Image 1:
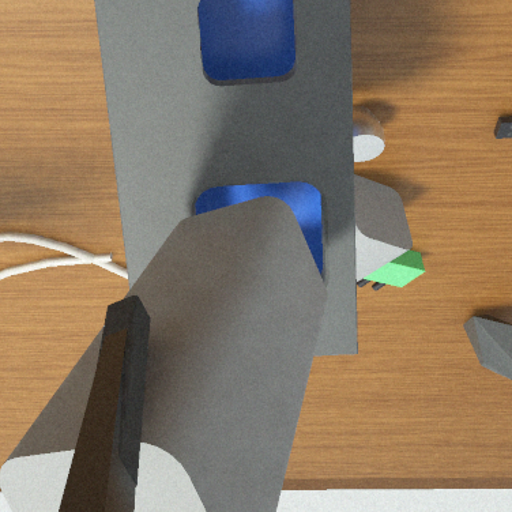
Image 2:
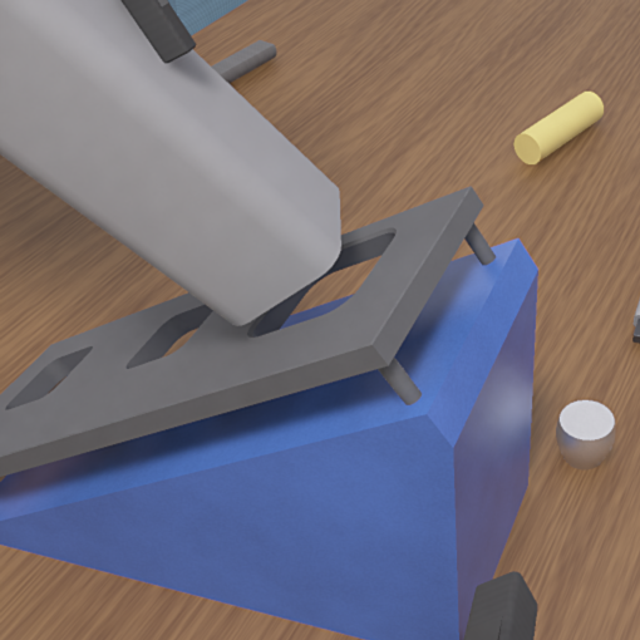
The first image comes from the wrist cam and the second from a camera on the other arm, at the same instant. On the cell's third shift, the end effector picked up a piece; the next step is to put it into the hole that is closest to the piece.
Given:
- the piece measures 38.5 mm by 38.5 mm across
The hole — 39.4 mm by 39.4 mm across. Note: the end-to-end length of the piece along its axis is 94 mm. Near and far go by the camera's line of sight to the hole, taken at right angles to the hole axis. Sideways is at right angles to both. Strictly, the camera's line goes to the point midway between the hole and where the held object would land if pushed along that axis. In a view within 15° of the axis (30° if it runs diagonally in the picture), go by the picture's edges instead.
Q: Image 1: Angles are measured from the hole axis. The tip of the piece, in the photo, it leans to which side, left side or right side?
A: right

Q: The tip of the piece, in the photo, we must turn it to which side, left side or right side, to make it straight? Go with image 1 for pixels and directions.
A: left

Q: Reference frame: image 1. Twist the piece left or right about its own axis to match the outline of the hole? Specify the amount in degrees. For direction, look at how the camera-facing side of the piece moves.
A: 20° right

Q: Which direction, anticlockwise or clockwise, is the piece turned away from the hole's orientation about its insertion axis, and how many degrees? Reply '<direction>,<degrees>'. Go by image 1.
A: anticlockwise,20

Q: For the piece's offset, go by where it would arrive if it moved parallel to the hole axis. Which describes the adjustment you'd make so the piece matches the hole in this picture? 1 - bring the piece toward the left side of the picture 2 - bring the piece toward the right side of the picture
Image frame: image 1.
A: 2

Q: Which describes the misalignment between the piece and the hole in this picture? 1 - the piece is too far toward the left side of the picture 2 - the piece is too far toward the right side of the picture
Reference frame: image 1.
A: 1
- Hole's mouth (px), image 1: [261, 244]
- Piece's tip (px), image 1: [248, 265]
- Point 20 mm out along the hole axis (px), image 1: [265, 277]
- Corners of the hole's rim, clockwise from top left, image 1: [192, 189], [323, 181], [327, 297], [202, 303]
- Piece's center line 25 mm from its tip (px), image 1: [225, 314]
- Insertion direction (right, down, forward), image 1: [0.05, -0.28, 0.96]
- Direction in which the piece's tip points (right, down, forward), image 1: [0.32, -0.30, 0.90]
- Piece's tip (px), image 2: [285, 253]
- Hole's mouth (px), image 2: [322, 281]
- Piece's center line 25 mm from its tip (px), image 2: [216, 195]
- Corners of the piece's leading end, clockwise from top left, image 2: [236, 245], [339, 177], [341, 263], [228, 335]
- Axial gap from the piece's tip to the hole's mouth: 13 mm
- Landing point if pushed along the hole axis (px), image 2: [315, 290]
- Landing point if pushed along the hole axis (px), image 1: [246, 244]

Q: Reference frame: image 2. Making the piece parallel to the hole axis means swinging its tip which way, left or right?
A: Left

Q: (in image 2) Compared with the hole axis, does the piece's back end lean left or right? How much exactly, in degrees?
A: 11° left
